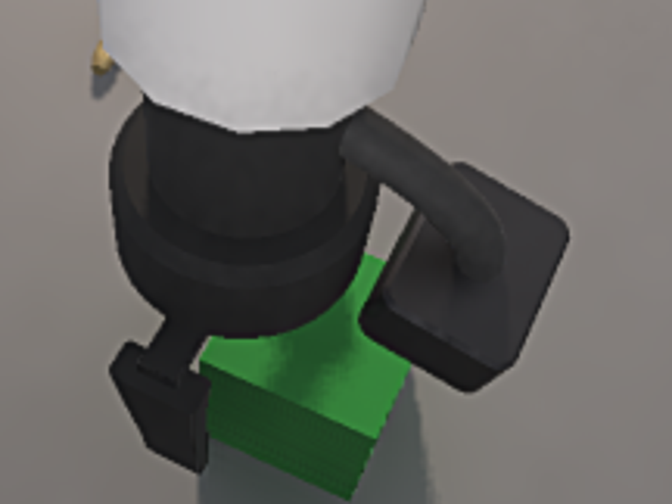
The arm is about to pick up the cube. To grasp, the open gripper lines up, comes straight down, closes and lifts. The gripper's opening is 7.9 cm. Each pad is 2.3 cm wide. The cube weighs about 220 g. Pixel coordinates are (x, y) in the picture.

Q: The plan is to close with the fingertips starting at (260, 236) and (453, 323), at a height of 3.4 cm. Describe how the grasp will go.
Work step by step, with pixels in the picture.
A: Way in: clear.
The fingers overlap it by 2.9 cm from their tips.
Width at the pads: 6.1 cm
Once gripped, the pads press on it head-on.
Weight: about 220 g
Center of mass: (315, 362), 3.1 cm horizontally from the middle of where it's gripped
The pads can hold that.
Answer: It's held firmly, and lifts cleanly.
